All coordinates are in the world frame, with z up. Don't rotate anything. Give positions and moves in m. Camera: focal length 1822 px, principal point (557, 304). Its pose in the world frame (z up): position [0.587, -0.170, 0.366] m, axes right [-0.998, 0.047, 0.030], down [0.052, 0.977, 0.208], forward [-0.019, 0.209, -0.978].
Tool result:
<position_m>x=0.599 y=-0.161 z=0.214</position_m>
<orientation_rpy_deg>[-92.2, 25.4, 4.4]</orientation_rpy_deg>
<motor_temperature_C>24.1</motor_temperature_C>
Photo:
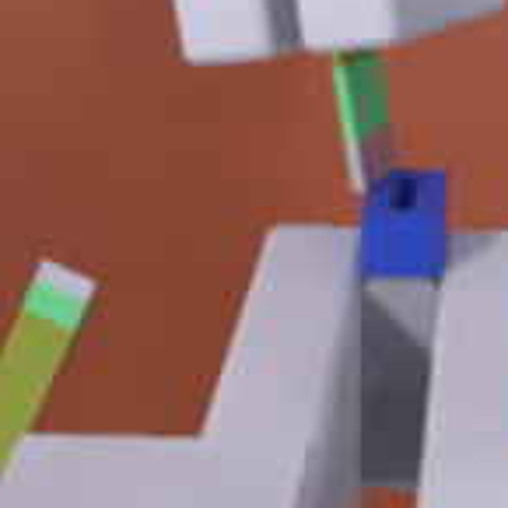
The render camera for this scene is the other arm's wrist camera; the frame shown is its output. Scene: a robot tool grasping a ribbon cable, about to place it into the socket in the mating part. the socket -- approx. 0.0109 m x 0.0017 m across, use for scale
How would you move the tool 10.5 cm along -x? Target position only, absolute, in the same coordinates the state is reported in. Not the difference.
x=0.494 y=-0.161 z=0.214
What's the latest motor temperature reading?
24.1 C
